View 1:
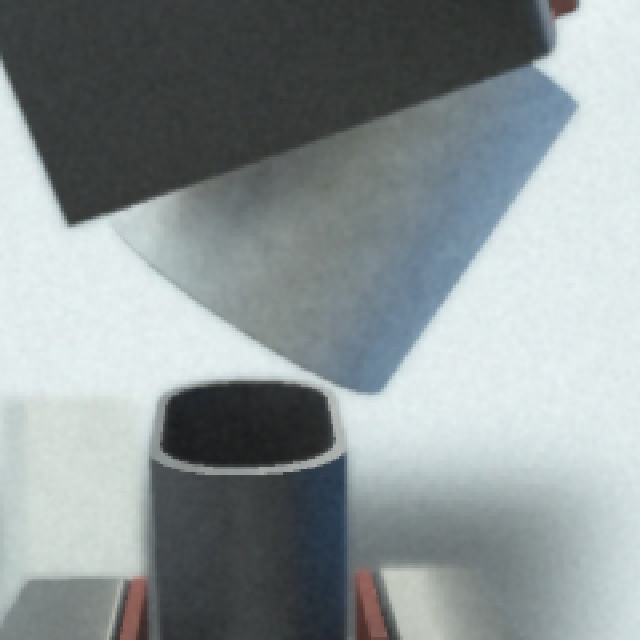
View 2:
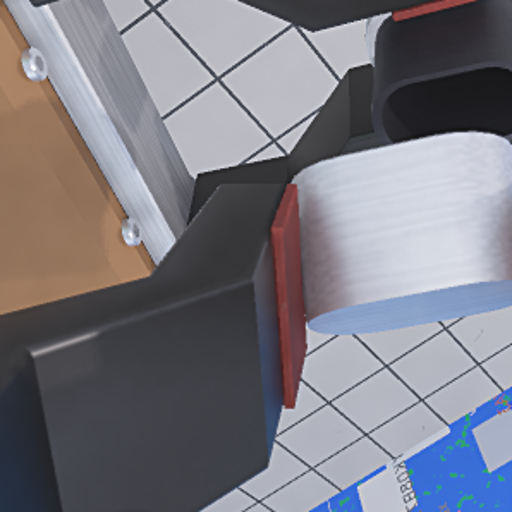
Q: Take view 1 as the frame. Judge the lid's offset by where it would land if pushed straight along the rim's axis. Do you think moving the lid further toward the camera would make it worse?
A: Yes
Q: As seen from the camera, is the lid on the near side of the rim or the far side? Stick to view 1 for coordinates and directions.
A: near
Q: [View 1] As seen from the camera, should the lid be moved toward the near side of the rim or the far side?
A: far
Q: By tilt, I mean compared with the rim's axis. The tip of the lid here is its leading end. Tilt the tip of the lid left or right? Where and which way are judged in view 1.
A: Right
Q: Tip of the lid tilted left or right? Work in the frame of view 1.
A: Left
